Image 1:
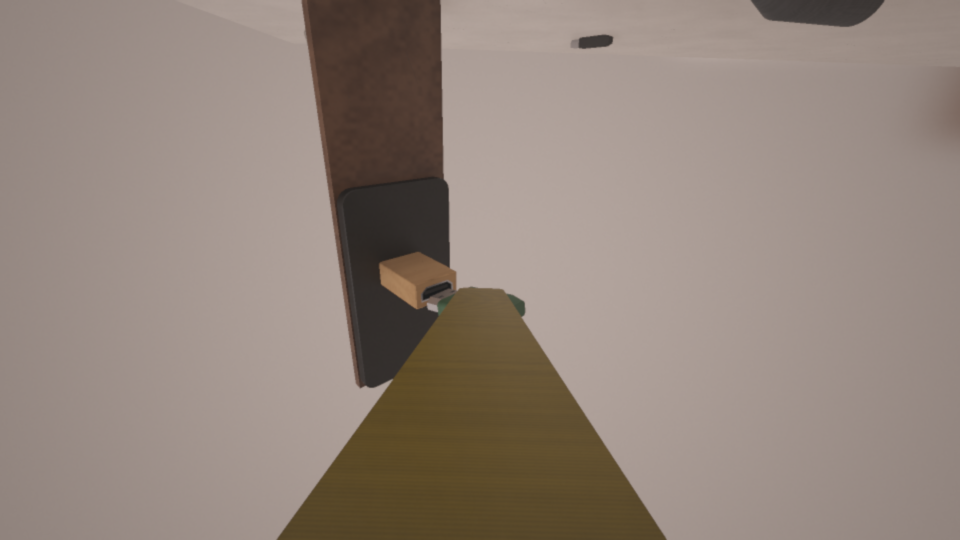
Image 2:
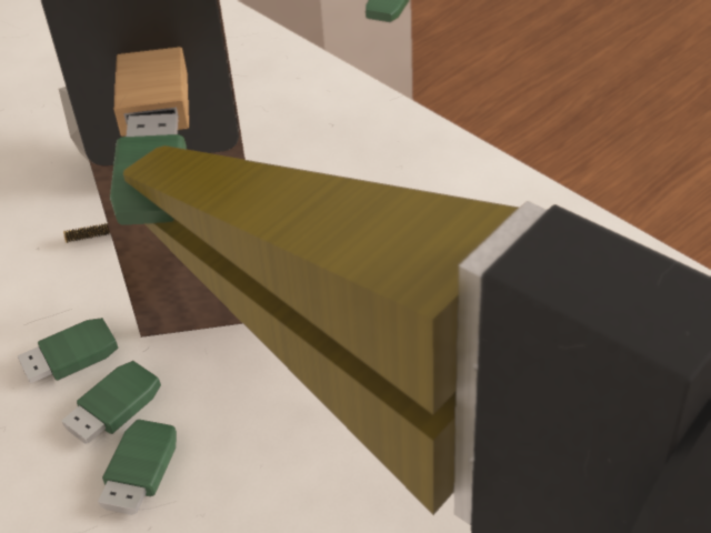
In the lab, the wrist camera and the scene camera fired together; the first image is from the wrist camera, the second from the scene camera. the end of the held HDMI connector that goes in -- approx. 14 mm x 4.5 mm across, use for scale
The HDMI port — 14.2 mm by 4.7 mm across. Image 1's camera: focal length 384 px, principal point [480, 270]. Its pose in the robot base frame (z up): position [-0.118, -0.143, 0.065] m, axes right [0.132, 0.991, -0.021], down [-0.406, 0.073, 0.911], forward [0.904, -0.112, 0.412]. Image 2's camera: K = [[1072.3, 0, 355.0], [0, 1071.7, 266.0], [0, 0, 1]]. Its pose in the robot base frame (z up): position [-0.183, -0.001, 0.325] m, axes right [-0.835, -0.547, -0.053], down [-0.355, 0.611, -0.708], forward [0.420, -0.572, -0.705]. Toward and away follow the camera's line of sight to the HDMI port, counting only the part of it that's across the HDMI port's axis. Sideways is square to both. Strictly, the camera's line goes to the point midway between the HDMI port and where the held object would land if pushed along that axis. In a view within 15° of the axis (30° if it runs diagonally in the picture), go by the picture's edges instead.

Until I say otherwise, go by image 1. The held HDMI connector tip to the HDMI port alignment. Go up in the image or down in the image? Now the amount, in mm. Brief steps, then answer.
Tip at [440, 297], HDMI port at [437, 290]
Gap along the axis ≈ 3.2 mm
Pushed straight in, it lands at [435, 294]
Its miss has a component of 5.0 px down in the image
Scale that way ≈ 2.51 px/mm
Offset = 5.0 / 2.51 = 2.0 mm
So: up, 2.0 mm

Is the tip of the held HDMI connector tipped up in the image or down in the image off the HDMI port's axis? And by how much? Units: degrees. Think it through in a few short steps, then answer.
Tip at [440, 297]
10 mm back along its center line: [457, 302]
If it were straight, that would be at [456, 307]
The difference has a component of 5.6 px up in the image
At about 2.66 px/mm, that's 5.6 / 2.66 = 2.1 mm
Its back end leans asin(2.1 / 10) = 12° that way, so its tip points down in the image
So: down, 12 degrees

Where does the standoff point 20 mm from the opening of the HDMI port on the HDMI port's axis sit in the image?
[469, 309]

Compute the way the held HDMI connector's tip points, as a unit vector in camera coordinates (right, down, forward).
[-0.73, -0.11, 0.67]

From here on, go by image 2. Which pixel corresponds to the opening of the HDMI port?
[151, 118]

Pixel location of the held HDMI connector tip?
[154, 119]

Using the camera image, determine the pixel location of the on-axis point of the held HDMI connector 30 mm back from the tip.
[146, 200]

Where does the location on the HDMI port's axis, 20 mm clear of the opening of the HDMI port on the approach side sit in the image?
[151, 160]

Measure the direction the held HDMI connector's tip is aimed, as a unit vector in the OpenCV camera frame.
[-0.03, -0.83, 0.56]

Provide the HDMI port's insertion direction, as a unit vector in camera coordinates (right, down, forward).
[-0.13, -0.69, 0.71]

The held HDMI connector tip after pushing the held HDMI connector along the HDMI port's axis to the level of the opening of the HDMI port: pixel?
[154, 113]
